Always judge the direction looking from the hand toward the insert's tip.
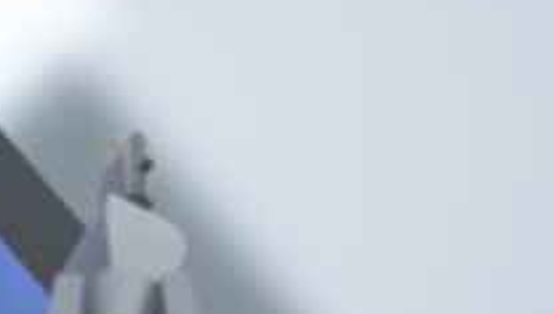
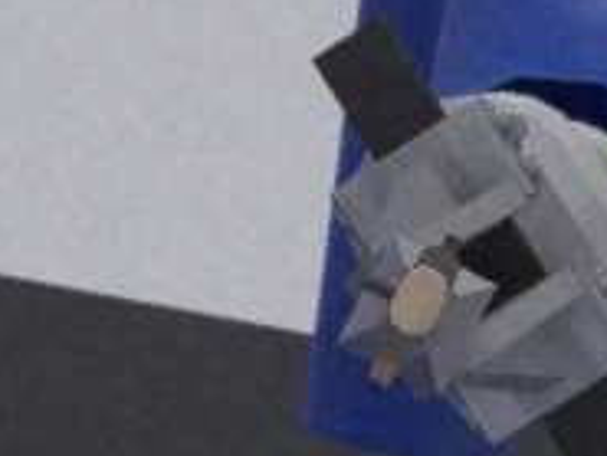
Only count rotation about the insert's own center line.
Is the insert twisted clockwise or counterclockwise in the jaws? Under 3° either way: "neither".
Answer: Clockwise
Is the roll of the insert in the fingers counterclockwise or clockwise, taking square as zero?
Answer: Clockwise
